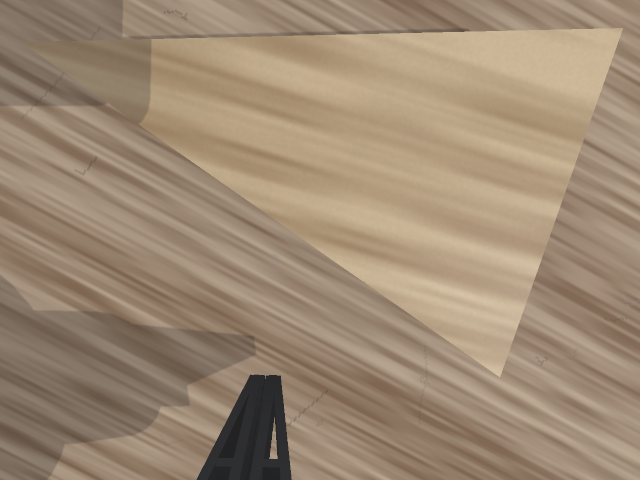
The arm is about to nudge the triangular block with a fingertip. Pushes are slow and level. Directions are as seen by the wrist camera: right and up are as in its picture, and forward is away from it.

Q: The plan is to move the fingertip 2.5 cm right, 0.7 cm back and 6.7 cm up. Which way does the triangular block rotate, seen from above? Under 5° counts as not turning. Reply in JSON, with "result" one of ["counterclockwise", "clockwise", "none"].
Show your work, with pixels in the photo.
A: The push goes from (265, 383) to (365, 110).
In the photo, it goes mostly up.
The center of mass is at (372, 161).
The push's line passes left of the center of mass.
Pushing up, left of the center of mass, turns it clockwise.
Answer: {"result": "clockwise"}

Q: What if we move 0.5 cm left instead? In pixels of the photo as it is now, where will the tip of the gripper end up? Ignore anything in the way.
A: (247, 383)

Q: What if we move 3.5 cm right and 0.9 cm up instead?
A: (404, 348)

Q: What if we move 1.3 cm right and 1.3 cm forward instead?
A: (315, 370)
